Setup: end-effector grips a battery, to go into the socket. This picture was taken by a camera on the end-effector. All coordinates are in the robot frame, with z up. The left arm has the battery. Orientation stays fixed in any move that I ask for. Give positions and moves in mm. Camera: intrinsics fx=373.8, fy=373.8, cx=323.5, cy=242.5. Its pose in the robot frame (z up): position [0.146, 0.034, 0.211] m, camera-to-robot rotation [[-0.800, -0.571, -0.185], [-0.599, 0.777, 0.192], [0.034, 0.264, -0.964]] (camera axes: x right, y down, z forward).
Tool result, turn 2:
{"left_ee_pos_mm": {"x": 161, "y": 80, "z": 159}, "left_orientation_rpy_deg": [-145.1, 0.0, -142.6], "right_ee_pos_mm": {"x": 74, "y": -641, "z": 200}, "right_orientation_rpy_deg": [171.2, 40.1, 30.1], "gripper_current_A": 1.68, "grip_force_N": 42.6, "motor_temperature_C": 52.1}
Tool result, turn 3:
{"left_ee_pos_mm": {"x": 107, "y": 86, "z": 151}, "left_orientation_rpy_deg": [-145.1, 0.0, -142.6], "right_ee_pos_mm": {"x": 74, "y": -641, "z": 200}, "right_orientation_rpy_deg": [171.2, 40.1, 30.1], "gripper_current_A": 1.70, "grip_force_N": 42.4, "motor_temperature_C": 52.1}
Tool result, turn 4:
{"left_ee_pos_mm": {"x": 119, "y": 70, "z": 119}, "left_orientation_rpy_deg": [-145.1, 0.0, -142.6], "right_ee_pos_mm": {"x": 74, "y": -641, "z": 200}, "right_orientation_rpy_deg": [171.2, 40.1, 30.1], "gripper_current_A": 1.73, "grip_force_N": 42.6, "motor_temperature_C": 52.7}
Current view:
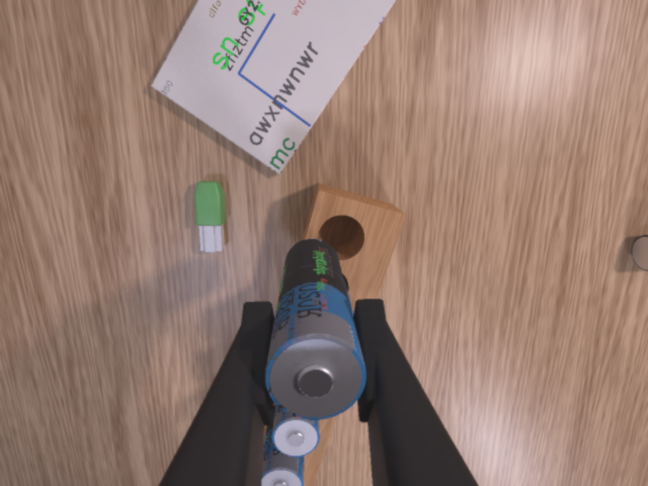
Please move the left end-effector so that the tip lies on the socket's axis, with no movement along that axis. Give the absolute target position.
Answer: {"x": 107, "y": 62, "z": 119}
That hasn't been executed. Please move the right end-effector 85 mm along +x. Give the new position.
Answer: {"x": 159, "y": -641, "z": 200}
